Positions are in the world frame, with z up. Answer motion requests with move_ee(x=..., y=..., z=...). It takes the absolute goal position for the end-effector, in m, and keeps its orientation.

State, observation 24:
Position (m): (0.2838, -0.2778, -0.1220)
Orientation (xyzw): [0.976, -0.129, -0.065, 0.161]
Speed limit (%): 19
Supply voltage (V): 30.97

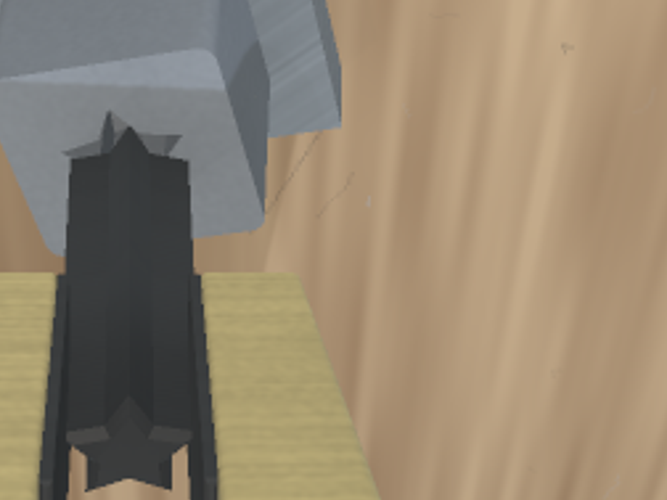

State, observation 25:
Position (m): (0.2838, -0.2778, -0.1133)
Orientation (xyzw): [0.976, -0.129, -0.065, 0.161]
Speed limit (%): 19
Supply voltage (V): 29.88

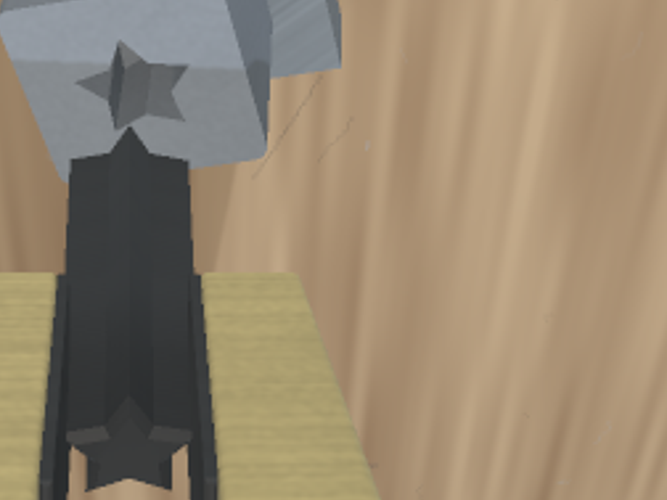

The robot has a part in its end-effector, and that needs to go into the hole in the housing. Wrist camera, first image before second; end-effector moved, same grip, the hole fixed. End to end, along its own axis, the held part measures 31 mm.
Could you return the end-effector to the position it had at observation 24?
move_ee(x=0.2838, y=-0.2778, z=-0.1220)
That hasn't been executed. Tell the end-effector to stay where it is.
move_ee(x=0.2838, y=-0.2778, z=-0.1133)
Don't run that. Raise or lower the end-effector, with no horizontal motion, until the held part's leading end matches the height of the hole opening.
move_ee(x=0.2838, y=-0.2778, z=-0.1226)
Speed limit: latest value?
19%
